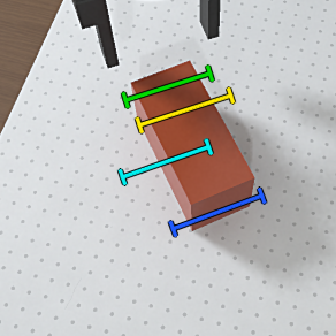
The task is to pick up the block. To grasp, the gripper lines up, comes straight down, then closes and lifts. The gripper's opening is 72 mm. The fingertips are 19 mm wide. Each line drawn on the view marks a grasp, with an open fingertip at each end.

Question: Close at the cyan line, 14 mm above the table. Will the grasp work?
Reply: No.
